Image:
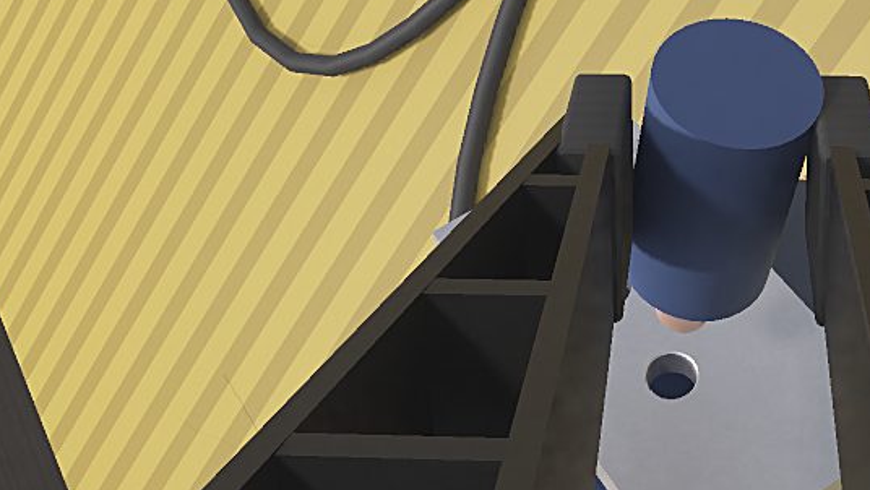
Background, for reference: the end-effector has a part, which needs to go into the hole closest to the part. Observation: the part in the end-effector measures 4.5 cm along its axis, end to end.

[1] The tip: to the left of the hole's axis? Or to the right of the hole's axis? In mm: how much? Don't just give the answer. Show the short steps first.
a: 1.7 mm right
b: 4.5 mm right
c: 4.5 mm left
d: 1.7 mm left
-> Tip at (681, 311), hole at (671, 375)
Gap along the axis ≈ 21.0 mm
Pushed straight in, it lands at (684, 394)
Its miss has a component of 12.2 px right
Scale that way ≈ 7.07 px/mm
Offset = 12.2 / 7.07 = 1.7 mm
=> a
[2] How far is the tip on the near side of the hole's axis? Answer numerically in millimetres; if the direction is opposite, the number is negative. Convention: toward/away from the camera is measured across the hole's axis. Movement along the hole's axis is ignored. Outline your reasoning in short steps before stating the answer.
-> Tip at (681, 311), hole at (671, 375)
Gap along the axis ≈ 21.0 mm
Pushed straight in, it lands at (684, 394)
Its miss has a component of 19.2 px to the near side
Scale that way ≈ 6.33 px/mm
Offset = 19.2 / 6.33 = 3.0 mm
=> 3.0
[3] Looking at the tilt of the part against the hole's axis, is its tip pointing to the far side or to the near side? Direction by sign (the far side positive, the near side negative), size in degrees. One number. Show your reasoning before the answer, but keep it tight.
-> If it were straight, the part would be seen about 33° from end-on
It's seen about 33° from end-on
Its back end leans 33 - 33 = 0°
=> 0
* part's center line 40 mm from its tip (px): (730, 112)
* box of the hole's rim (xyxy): [646, 352, 696, 398]
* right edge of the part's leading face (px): (708, 312)
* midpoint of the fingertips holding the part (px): (719, 154)
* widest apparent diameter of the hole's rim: 51 px
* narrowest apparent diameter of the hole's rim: 45 px
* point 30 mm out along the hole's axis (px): (666, 251)
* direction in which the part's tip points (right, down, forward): [-0.11, 0.69, 0.71]
